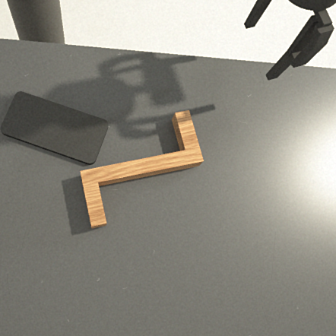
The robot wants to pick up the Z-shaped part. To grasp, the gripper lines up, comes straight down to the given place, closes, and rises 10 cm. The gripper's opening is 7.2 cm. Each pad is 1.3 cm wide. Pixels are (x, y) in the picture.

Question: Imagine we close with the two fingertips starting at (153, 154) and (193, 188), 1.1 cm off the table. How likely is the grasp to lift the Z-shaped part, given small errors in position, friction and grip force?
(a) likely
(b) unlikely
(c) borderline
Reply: c
